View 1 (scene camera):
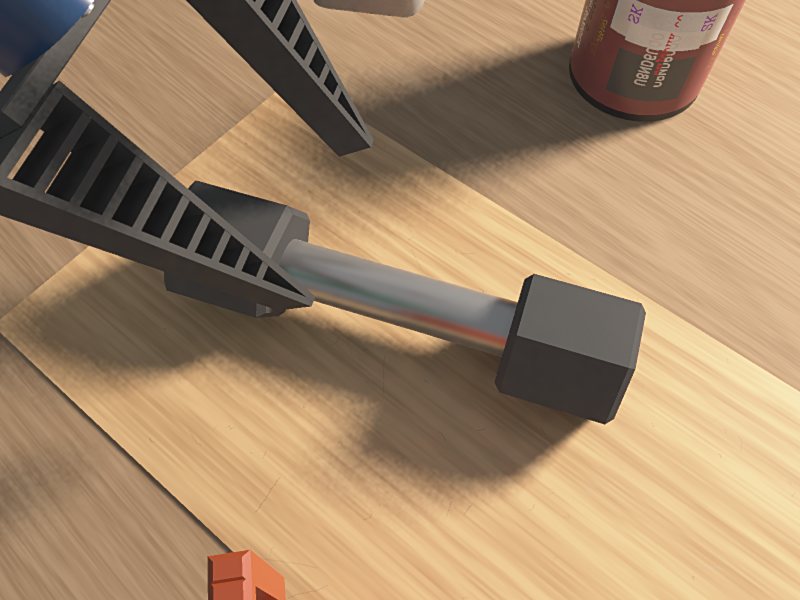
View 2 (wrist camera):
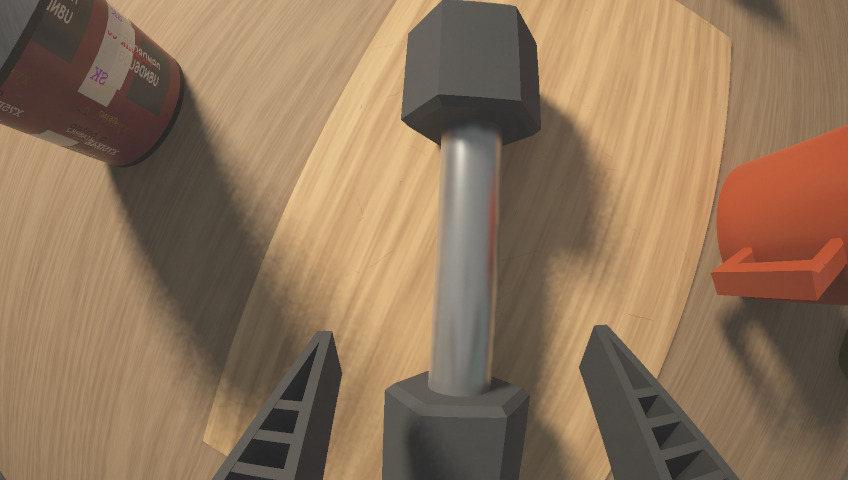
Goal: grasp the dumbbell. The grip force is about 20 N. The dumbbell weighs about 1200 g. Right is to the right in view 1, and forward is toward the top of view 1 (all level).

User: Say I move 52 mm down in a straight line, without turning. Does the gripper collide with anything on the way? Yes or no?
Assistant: No
